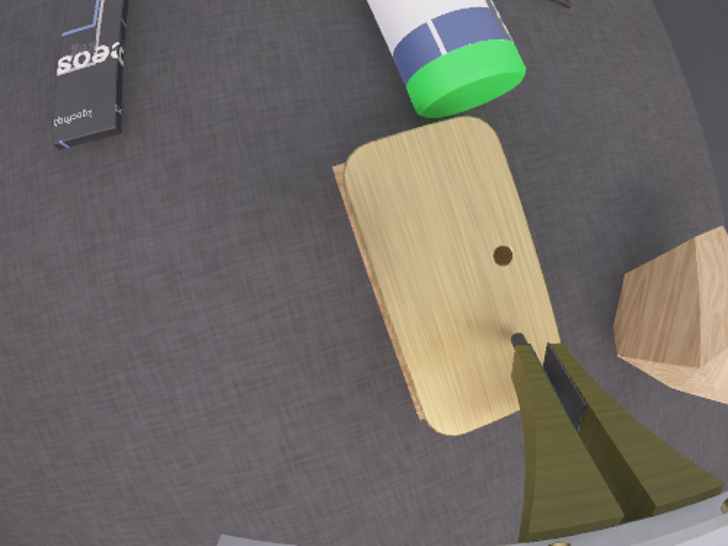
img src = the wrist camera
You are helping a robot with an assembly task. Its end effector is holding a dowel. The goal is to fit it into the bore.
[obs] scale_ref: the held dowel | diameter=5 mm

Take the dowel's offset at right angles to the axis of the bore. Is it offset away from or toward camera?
Away
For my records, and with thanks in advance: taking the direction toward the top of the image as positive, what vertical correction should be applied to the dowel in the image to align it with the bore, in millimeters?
+25.1 mm
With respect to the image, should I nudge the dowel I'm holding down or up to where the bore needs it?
up
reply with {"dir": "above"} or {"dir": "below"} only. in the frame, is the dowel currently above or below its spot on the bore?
{"dir": "below"}
